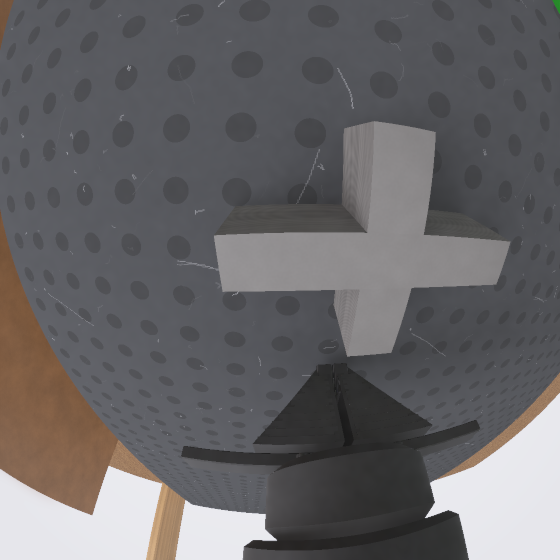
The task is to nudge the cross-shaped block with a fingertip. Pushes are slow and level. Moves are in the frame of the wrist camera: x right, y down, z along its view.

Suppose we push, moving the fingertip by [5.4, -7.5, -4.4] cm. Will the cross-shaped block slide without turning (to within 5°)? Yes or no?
No

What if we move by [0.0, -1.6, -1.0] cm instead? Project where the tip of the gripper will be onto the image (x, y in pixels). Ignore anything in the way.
[335, 348]
